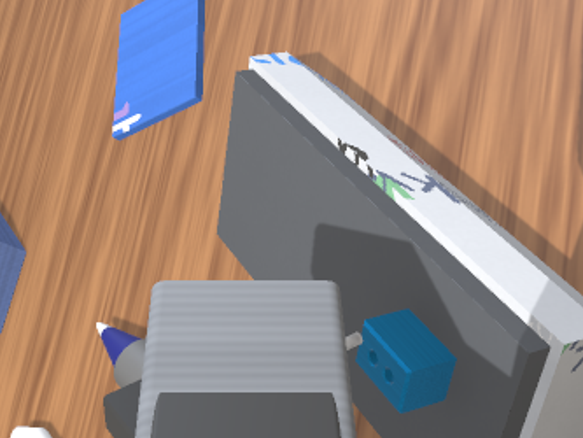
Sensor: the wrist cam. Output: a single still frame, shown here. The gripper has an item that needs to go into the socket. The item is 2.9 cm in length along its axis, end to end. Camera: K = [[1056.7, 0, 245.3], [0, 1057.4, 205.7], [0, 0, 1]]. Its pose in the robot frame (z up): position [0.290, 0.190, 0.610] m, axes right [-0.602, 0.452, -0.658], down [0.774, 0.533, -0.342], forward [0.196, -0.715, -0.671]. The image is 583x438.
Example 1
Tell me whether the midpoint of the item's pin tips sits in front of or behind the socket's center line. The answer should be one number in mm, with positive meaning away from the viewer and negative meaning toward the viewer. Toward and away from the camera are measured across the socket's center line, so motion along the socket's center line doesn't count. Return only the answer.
-12.0

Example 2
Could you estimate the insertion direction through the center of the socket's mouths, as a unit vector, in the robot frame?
[-0.57, -0.01, -0.82]

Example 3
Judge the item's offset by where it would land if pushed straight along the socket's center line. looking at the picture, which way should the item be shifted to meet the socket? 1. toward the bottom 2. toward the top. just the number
1

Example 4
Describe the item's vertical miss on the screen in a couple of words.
Too far up

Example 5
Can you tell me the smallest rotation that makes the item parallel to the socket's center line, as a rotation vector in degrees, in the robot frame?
[5, -7, -4]

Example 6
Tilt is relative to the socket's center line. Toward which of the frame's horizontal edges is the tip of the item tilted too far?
Toward the top edge

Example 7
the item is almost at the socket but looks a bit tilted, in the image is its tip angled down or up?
its tip is angled up.

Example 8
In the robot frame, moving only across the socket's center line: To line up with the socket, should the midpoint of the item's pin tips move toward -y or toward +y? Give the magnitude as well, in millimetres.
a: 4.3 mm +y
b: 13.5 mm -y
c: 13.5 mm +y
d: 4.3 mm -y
d
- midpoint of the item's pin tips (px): (349, 329)
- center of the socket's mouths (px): (380, 366)
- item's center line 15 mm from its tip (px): (237, 382)
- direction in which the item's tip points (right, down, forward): [0.83, -0.32, 0.45]
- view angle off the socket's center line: 59°
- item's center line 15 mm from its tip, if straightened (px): (230, 360)
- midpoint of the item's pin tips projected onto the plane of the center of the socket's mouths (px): (419, 310)
